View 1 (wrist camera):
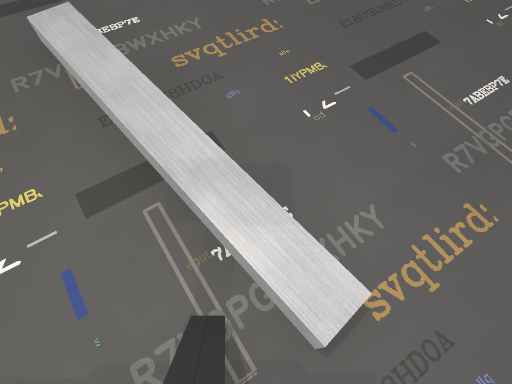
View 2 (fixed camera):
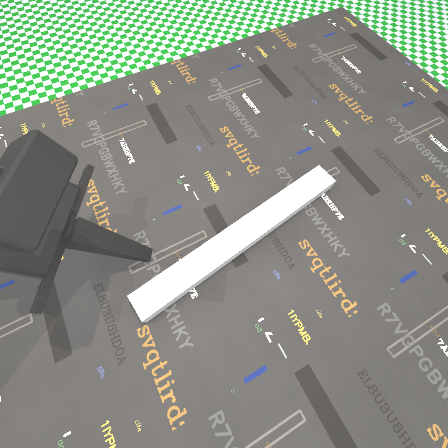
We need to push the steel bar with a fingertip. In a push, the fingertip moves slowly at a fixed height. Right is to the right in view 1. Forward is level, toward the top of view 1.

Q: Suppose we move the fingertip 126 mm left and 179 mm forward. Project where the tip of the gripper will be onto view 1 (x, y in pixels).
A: (39, 31)

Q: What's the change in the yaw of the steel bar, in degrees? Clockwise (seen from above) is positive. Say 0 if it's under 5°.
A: 0

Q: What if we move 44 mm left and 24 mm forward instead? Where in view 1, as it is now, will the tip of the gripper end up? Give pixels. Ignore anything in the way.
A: (109, 260)

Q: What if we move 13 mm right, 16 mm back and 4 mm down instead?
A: (240, 367)

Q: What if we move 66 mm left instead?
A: (36, 321)

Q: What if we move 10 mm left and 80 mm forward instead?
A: (201, 156)

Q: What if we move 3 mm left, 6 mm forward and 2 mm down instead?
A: (202, 307)
